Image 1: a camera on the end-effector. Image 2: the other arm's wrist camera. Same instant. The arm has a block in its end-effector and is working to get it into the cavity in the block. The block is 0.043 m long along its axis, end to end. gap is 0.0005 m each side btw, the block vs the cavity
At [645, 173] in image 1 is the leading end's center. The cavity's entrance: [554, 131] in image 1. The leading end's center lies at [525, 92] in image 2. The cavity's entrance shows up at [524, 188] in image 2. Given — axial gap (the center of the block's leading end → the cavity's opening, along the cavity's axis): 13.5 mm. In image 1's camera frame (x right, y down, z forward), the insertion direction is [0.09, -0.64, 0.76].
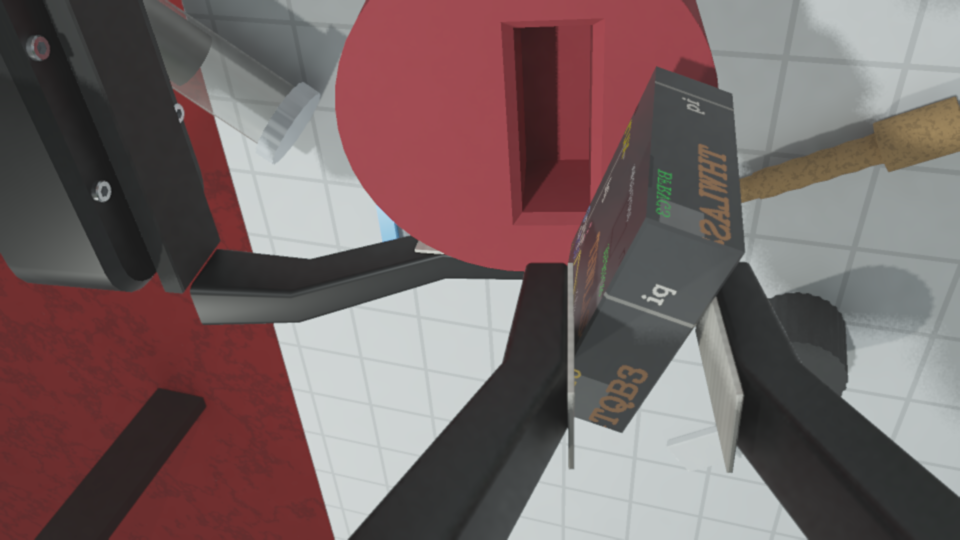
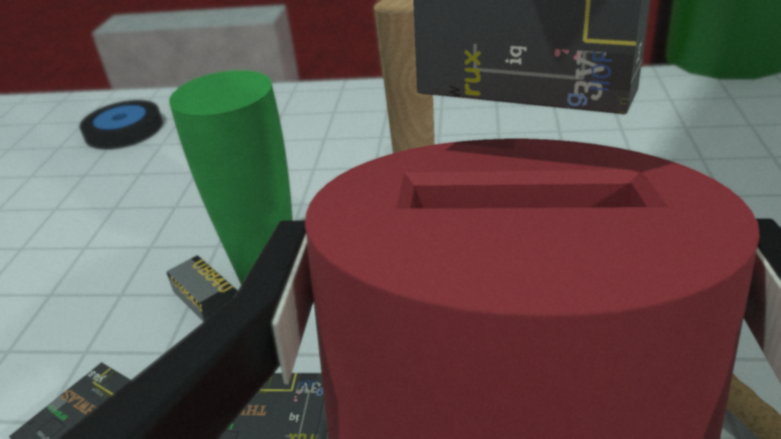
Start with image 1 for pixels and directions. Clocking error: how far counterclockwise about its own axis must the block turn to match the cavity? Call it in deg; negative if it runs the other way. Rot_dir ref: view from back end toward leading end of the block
20

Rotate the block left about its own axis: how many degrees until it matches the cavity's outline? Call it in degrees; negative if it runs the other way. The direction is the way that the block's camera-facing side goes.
20

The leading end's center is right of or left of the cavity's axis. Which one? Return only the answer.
Right

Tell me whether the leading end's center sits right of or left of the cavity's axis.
Right

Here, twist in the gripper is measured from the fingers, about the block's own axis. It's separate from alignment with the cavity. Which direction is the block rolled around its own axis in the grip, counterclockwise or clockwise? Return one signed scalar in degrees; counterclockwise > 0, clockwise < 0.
-20

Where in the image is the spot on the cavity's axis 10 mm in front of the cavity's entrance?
[553, 159]

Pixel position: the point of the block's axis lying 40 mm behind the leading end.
[633, 327]

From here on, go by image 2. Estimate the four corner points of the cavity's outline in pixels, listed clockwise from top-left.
[413, 175], [633, 173], [652, 202], [408, 204]

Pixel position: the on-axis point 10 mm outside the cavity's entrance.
[526, 134]

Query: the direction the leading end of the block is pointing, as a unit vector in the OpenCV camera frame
[0.06, 0.87, 0.50]

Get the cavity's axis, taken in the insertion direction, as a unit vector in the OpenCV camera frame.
[0.05, 0.91, 0.40]

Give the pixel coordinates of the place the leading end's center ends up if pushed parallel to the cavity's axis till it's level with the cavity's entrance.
[522, 158]

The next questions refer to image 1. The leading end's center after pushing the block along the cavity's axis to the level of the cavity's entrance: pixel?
[640, 134]

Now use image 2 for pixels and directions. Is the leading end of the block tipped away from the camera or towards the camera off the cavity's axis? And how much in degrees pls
Away, 6°

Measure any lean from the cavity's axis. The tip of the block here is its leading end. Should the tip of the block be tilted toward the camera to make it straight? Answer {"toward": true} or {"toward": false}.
{"toward": true}

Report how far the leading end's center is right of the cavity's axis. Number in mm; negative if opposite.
-0.5

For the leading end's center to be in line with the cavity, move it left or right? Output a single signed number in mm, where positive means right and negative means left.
0.5
